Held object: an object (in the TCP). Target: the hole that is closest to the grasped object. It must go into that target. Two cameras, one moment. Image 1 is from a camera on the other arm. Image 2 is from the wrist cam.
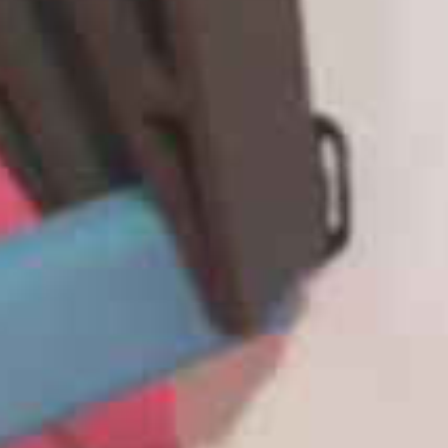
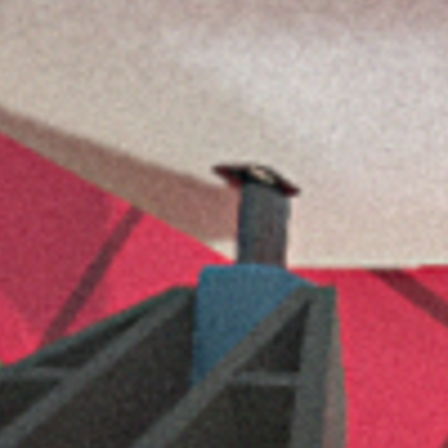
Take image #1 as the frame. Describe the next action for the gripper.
Swing the object's tail end 2° toward the top of the picture and 2° nearer to the camera, pivoting on its tip. Twist it 2° anticlockwise, as seen from its tail end. Shift the object 2 mm toward the top of the picture and 1 mm nearer to the camera. Then slide it straight in.
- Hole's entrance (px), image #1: [321, 186]
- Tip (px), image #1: [320, 213]
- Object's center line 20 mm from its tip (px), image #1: [140, 285]
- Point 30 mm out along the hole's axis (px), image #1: [50, 272]
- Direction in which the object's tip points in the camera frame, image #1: [0.61, -0.19, 0.77]
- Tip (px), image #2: [266, 191]
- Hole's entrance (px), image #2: [257, 181]
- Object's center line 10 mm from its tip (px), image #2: [257, 310]
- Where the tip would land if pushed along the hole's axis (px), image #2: [266, 187]
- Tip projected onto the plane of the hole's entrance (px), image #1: [323, 212]
